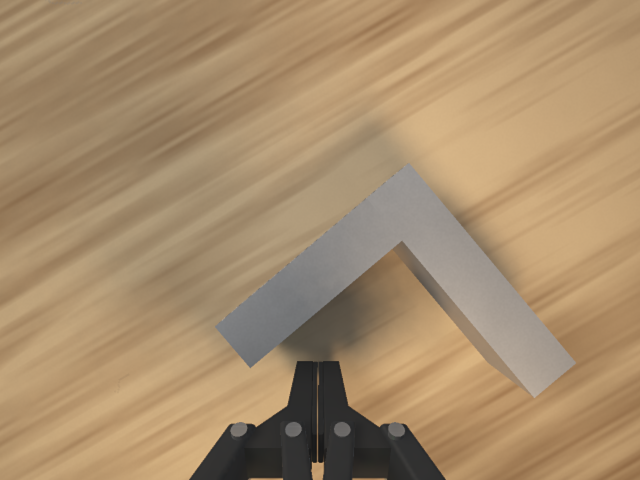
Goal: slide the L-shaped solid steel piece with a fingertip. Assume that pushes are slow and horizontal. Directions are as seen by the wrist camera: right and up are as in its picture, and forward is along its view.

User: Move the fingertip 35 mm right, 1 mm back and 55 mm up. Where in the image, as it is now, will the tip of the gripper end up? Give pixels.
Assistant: [415, 222]

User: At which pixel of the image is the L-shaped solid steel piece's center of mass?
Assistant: [391, 276]

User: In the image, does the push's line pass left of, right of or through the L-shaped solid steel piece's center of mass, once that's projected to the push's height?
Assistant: Through it

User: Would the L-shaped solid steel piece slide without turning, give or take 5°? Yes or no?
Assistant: Yes
